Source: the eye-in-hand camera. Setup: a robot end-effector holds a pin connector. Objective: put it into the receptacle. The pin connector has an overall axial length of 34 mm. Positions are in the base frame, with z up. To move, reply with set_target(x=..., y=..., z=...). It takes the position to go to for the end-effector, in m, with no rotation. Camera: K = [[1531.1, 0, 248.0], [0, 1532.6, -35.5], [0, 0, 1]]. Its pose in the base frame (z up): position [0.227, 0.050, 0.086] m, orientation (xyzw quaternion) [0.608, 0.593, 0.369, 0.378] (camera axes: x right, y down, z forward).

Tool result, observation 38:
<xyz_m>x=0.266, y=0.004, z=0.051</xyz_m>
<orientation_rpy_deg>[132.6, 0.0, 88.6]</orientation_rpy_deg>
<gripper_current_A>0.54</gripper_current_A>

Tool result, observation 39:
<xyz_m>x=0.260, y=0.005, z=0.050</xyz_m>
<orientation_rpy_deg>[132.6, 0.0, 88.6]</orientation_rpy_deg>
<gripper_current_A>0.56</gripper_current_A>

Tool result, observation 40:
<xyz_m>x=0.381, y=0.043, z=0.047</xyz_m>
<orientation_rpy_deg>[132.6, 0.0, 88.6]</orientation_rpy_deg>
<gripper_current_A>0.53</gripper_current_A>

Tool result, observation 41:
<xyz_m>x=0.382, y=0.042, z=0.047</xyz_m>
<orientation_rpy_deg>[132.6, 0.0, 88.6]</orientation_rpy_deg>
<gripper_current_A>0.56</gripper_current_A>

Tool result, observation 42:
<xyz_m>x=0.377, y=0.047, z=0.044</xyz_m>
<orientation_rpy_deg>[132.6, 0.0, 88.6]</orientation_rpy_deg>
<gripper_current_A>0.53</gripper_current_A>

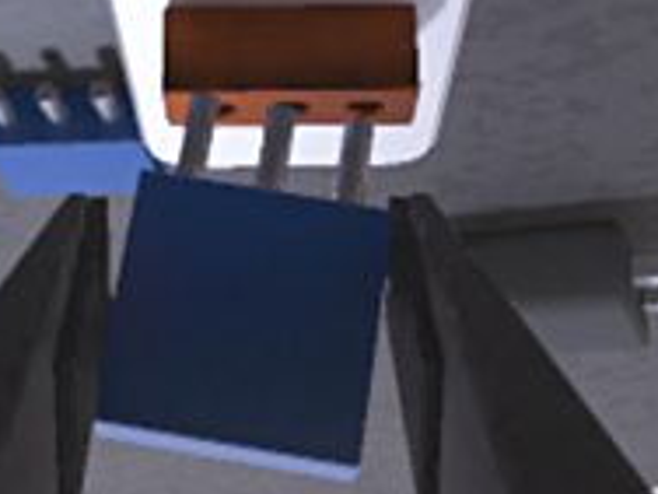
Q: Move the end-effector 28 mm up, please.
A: set_target(x=0.377, y=0.047, z=0.072)

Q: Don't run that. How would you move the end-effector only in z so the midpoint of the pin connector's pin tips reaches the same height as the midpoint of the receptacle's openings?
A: set_target(x=0.377, y=0.047, z=0.041)
